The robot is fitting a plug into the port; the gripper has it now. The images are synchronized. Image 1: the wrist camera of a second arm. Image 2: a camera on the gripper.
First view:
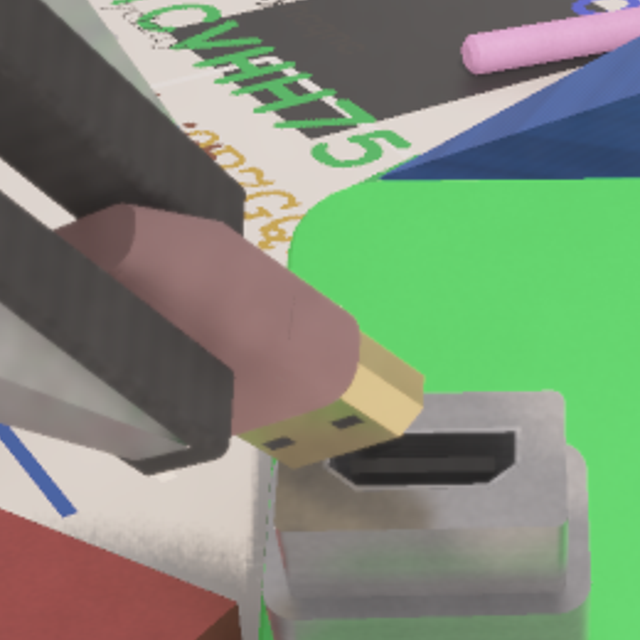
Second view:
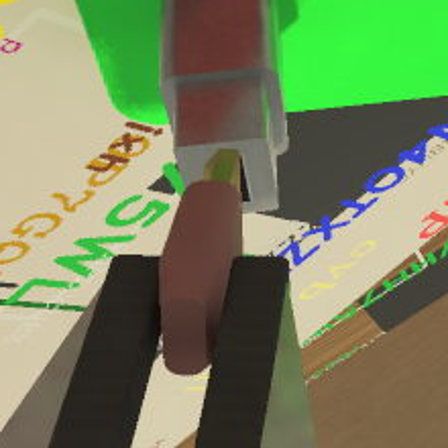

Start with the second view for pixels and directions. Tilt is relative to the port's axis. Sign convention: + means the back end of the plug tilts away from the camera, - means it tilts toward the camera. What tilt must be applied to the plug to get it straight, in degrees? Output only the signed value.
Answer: +31
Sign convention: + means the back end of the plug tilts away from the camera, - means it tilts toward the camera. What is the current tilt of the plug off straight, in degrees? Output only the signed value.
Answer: -31
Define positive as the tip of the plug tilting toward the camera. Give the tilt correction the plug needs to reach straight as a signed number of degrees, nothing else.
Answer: 31
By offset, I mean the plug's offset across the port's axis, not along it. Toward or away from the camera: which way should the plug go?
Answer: Away from the camera
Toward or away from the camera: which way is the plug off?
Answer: Toward the camera
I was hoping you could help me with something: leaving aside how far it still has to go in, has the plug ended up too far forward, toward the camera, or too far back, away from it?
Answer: forward
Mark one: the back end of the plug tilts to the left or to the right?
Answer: left
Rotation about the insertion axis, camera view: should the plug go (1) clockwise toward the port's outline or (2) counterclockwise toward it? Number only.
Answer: 2
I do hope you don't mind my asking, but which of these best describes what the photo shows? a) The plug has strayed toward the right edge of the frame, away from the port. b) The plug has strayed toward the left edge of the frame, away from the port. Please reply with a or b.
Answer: b
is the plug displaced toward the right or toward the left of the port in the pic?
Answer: toward the left
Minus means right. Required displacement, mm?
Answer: -1 mm
